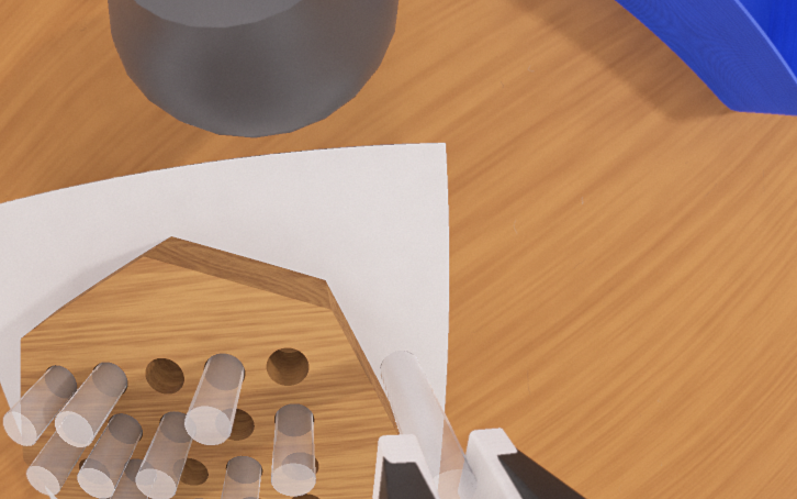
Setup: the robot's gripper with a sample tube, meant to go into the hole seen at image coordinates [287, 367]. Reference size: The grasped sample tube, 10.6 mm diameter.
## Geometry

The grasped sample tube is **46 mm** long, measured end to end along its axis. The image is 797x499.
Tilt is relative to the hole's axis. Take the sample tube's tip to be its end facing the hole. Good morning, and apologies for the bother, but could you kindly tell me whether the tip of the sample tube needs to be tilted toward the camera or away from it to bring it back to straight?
Away

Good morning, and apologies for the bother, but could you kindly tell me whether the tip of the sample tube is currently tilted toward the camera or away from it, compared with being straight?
Toward

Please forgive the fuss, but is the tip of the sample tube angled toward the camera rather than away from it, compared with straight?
Yes

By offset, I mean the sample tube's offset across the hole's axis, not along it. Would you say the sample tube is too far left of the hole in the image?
No

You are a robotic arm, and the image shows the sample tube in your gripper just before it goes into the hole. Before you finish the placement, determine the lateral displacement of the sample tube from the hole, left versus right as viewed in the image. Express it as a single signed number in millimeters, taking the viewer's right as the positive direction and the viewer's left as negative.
+28.8 mm
